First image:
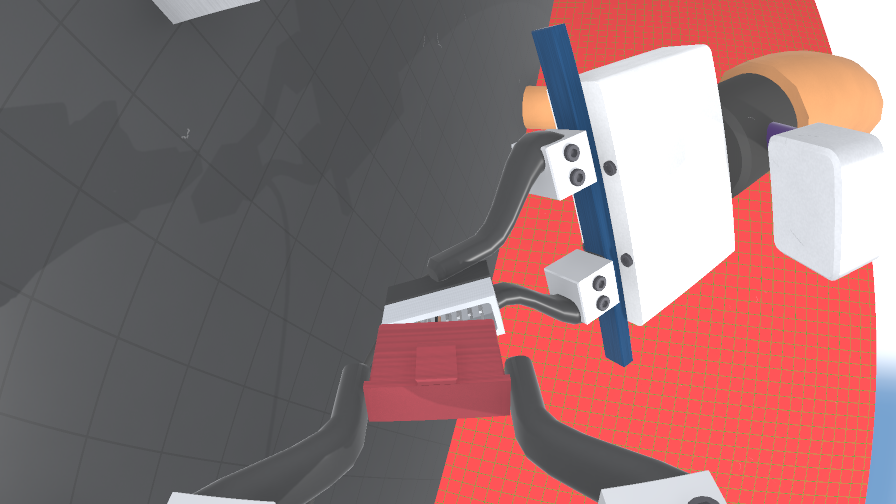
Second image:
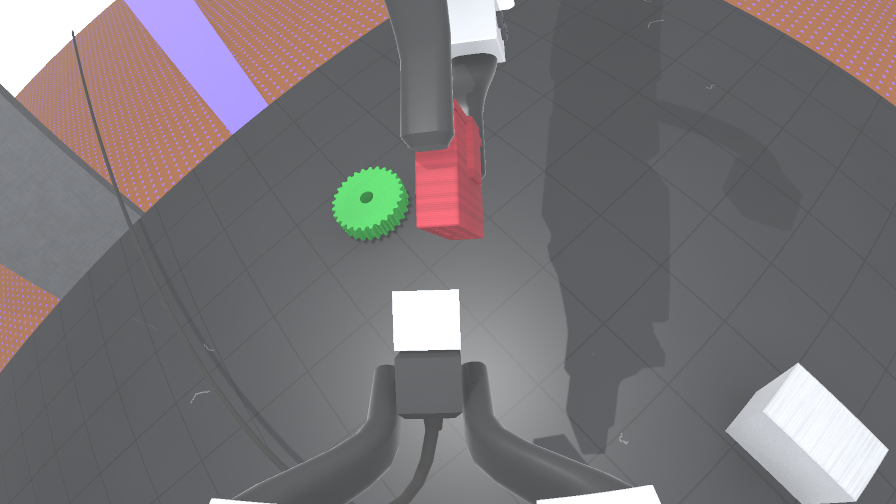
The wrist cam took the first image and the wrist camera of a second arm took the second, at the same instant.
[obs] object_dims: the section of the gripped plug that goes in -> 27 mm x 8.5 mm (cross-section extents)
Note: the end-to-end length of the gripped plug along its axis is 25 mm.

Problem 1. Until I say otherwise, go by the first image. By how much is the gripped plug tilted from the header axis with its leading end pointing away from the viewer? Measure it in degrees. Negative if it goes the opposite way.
0
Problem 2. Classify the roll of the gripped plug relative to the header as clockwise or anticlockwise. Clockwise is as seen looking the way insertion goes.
Clockwise
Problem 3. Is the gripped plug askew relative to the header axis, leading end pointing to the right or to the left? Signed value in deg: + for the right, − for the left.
0
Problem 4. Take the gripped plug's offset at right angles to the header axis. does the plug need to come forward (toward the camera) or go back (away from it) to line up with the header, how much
back, 5.4 mm
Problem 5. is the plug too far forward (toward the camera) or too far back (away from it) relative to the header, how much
too far forward, 5.4 mm
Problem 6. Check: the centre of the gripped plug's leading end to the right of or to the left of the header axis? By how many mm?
Left, 1.7 mm
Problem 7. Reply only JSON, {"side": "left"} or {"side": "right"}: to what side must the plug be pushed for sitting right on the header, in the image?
{"side": "right"}
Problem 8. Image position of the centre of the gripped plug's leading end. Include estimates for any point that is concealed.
[437, 336]
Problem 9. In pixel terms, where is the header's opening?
[443, 329]
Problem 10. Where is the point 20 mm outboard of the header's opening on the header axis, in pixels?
[445, 375]
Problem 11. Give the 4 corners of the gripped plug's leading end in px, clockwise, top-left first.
[378, 323], [493, 318], [493, 348], [382, 353]
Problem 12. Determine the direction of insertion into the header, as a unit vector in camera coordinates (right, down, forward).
[-0.03, -0.39, 0.92]
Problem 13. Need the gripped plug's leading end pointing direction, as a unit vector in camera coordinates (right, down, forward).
[-0.03, -0.39, 0.92]
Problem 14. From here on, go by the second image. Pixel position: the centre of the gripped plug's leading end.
[453, 233]
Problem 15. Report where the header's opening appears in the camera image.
[428, 290]
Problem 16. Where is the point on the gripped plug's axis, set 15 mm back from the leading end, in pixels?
[451, 165]
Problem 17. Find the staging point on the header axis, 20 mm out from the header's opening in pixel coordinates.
[426, 196]
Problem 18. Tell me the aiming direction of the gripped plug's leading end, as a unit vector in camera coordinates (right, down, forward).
[0.03, 1.00, -0.07]
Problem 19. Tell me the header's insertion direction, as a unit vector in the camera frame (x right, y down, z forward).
[0.03, 1.00, -0.07]
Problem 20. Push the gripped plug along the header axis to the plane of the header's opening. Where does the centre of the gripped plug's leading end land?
[455, 289]
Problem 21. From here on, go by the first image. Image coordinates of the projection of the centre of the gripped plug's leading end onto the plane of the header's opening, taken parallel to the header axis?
[436, 312]
